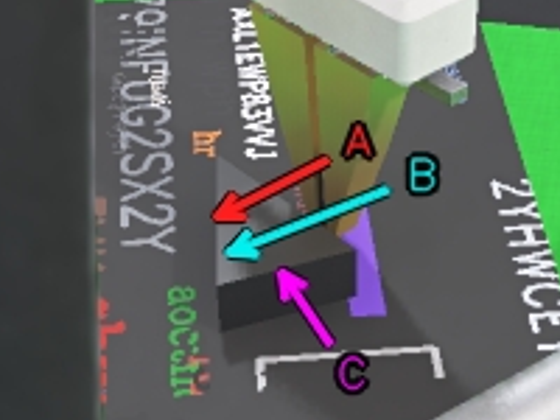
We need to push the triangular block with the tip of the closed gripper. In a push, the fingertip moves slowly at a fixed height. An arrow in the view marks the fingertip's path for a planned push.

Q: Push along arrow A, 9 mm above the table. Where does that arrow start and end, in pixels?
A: From (325, 160) to (218, 216)

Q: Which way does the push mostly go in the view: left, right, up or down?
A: left

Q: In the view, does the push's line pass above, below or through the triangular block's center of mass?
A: Above it

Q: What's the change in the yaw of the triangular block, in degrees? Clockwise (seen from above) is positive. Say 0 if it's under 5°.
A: -27
